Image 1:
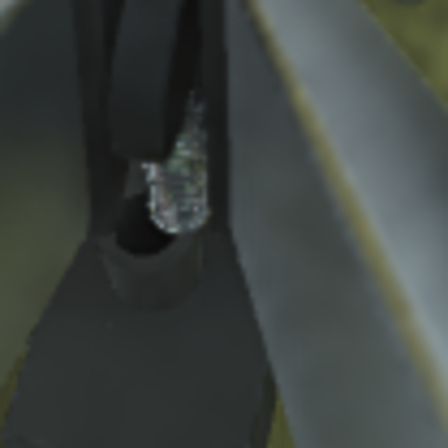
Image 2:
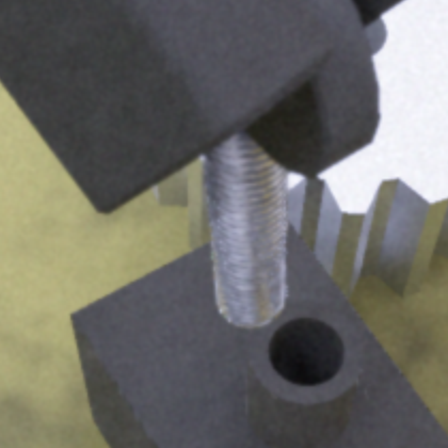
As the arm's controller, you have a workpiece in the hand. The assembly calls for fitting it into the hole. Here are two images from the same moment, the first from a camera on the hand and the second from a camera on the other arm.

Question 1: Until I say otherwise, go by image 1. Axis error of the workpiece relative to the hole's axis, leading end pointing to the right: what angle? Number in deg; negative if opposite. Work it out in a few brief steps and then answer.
Leading end at [181, 206]
30 mm back along its center line: [172, 52]
If it were straight, that would be at [151, 47]
The difference has a component of 19.7 px to the right
At about 13.54 px/mm, that's 19.7 / 13.54 = 1.5 mm
Its back end leans asin(1.5 / 30) = 3° that way, so its leading end points to the left
Answer: -3
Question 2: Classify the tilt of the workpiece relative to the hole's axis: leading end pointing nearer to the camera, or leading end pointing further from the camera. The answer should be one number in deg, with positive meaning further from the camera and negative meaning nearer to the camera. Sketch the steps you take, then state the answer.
If it were straight, the workpiece would be seen about 23° from end-on
It's seen about 22° from end-on
Its back end leans 23 - 22 = 1° nearer to the camera, so its leading end points further from the camera
Answer: +1
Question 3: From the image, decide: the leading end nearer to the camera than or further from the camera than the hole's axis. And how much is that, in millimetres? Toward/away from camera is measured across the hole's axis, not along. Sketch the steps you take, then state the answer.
Image 1: leading end at [181, 206], hole at [145, 224]
Image 2: leading end at [251, 298], hole at [306, 351]
Let g be the gap along the axis, d the offset away from image 1's camera, and s the offset to the right in image 1
s ≈ 3.9 mm
In image 1 it looks 0.7 mm out along the axis: 0.39 g + 0.92 d - 0.03 s = 0.7
In image 2 it looks 3.7 mm out along the axis: 0.45 g - 0.34 d - 0.83 s = 3.7
Solving: g = 12.2 mm, d = -4.3 mm
Answer: 4.3 mm nearer
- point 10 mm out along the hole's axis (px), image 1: [135, 185]
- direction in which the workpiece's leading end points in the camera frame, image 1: [-0.05, 0.50, 0.87]
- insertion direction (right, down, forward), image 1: [0.00, 0.51, 0.86]
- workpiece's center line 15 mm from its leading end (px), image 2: [248, 202]
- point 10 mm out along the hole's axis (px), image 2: [315, 299]
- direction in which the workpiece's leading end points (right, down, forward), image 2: [0.04, 0.39, 0.92]
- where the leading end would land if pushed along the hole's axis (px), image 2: [246, 361]
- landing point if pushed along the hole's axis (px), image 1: [189, 251]
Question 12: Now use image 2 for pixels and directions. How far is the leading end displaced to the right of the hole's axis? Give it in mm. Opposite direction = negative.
-5.4
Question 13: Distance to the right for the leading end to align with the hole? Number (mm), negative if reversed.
+5.4
